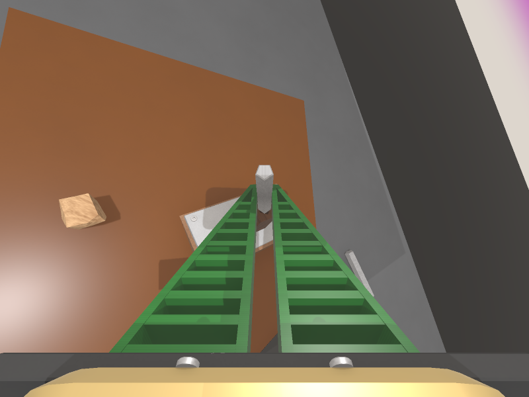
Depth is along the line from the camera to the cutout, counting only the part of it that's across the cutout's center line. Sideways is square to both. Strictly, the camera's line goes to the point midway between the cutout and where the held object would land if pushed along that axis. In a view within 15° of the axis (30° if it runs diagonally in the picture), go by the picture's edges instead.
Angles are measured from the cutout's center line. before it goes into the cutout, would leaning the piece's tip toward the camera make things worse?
no
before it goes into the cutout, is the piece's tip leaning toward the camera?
no
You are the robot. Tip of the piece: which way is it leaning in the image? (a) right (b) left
a
